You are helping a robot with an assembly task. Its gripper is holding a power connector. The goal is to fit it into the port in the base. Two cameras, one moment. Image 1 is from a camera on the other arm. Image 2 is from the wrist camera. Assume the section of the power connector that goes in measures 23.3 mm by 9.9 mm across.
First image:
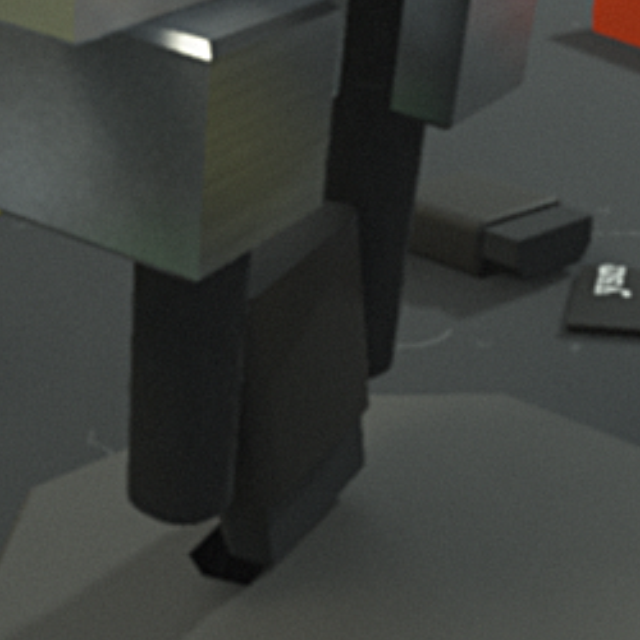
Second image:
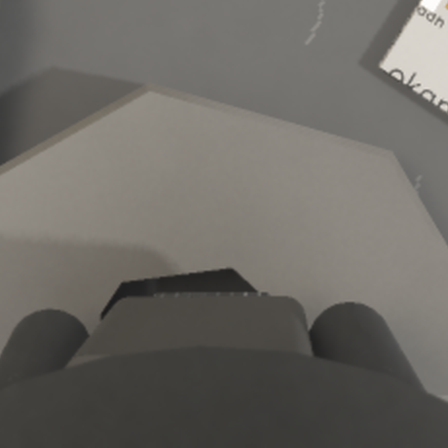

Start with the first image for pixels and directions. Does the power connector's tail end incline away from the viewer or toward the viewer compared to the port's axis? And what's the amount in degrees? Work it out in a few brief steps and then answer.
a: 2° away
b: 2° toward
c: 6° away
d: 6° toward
Leading end at (288, 506)
30 mm back along its center line: (267, 301)
If it were straight, that would be at (278, 289)
The difference has a component of 9.9 px toward the viewer
At about 3.12 px/mm, that's 9.9 / 3.12 = 3.2 mm
Its tail end leans asin(3.2 / 30) = 6° that way, so its leading end points away from the viewer
Answer: d
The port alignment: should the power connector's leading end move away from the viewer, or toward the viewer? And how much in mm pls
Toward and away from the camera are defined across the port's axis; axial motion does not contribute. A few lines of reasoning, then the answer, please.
Leading end at (288, 506), port at (256, 529)
Gap along the axis ≈ 1.5 mm
Pushed straight in, it lands at (289, 516)
Its miss has a component of 10.8 px away from the viewer
Scale that way ≈ 4.05 px/mm
Offset = 10.8 / 4.05 = 2.7 mm
Answer: Toward, 2.7 mm
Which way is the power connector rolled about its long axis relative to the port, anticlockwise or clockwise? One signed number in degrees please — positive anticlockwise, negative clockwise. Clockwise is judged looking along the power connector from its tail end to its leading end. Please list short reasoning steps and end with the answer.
Across its leading end, its midline runs from (256, 496) to (321, 515)
Matched to the port, that would run from (254, 498) to (323, 513)
So it's rolled about 5° clockwise
Answer: -5
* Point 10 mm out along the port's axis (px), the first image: (252, 460)
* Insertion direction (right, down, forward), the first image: [0.00, 0.91, 0.41]
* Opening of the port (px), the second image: (181, 311)
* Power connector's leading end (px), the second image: (212, 327)
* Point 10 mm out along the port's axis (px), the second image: (182, 327)
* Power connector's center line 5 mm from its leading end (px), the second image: (210, 336)
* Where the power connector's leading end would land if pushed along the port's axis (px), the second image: (212, 324)
